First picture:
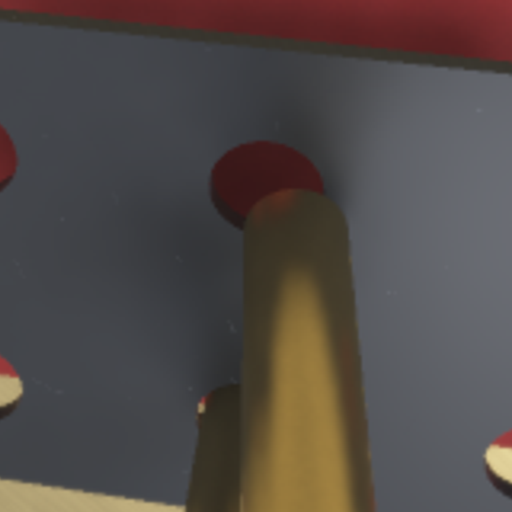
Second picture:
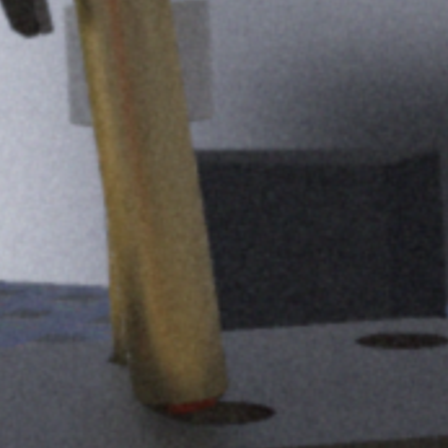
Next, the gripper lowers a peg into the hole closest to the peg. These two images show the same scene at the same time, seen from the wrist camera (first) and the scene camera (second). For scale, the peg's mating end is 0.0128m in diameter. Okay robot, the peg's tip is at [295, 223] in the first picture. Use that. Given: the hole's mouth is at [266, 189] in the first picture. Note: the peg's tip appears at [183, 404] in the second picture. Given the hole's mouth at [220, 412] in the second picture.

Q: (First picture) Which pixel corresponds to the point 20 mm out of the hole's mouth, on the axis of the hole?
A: [249, 294]

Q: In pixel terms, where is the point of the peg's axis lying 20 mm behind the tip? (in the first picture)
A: [300, 333]

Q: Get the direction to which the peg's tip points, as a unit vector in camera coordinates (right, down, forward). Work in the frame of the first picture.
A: [0.08, -0.45, 0.89]

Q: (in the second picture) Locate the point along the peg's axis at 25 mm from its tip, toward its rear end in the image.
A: [155, 221]

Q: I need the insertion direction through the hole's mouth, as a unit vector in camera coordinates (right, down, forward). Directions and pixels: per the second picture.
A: [0.06, 1.00, 0.04]

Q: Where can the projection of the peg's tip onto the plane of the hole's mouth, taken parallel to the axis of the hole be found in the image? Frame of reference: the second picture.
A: [183, 408]

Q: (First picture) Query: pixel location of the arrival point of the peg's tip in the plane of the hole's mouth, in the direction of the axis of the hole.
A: [296, 220]

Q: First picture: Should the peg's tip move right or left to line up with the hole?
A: Left

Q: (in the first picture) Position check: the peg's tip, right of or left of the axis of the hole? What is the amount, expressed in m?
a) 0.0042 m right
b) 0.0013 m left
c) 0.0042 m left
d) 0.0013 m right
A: a

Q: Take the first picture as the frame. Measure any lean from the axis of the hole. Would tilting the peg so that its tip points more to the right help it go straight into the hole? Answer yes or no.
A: yes

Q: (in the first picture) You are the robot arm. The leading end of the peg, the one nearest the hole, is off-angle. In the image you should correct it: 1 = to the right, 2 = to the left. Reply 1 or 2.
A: 1

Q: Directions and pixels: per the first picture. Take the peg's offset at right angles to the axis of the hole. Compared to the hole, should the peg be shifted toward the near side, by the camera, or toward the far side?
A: Toward the near side, 3.9 mm.

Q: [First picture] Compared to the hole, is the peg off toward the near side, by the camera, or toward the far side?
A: Toward the far side, 3.9 mm.
